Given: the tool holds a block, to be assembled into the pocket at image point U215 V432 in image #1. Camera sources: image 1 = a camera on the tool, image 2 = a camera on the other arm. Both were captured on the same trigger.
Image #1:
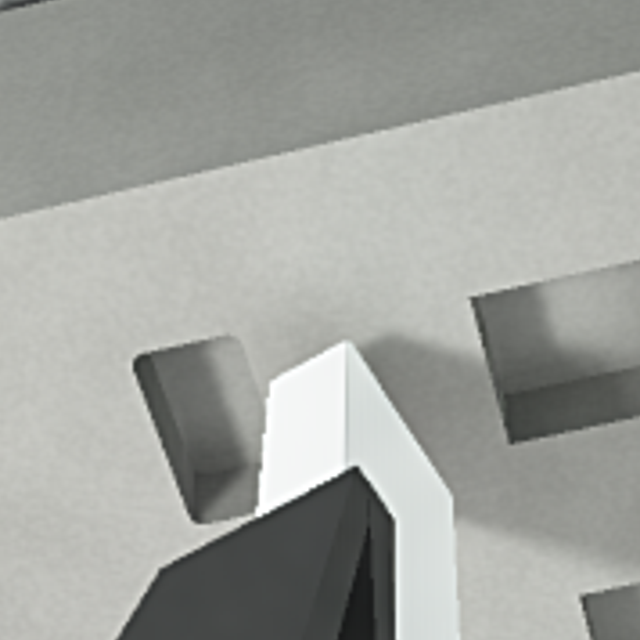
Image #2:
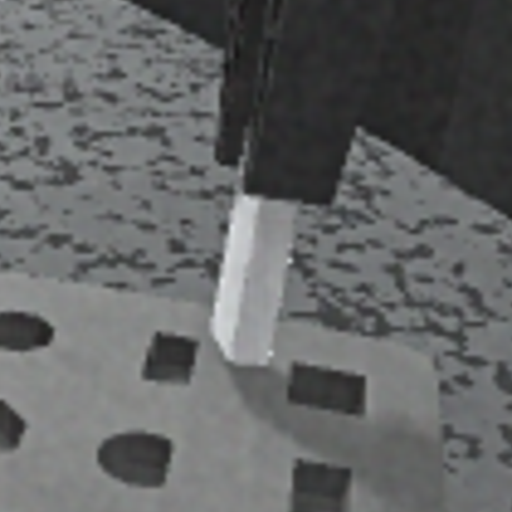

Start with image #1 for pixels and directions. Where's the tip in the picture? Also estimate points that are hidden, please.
(362,438)
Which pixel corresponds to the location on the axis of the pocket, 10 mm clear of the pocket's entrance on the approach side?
(211,507)
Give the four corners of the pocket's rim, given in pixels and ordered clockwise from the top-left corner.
(128,356), (238,332), (297,505), (193,527)
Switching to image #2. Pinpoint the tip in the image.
(237,349)
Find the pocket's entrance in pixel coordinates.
(170,358)
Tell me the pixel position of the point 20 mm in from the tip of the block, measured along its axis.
(256,252)
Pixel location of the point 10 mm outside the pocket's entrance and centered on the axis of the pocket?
(177,314)
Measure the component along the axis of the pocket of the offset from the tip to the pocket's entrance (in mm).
4.9
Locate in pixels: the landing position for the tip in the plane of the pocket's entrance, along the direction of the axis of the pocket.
(233,370)
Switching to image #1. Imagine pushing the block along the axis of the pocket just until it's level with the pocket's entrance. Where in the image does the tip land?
(361,402)
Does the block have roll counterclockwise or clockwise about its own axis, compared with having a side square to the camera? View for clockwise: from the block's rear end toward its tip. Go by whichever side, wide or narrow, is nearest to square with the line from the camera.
Counterclockwise
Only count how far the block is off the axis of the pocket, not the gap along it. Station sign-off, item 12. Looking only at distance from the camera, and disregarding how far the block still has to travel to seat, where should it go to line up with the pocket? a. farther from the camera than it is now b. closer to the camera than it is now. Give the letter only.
a
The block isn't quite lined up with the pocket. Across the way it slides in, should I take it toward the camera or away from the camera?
away
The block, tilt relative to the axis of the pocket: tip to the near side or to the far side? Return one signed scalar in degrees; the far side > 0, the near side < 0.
9.7
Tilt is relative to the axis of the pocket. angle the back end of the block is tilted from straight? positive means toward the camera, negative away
+9.7°
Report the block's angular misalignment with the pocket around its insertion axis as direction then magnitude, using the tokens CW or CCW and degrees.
CCW 16.7
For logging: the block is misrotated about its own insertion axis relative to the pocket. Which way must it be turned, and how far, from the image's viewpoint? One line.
clockwise 16.7 degrees
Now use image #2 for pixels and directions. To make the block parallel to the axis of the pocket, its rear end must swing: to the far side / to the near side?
Near side
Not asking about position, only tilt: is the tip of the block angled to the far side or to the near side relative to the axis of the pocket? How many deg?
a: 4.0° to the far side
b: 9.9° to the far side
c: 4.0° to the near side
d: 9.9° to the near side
d
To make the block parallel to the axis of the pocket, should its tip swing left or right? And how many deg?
1.1° right
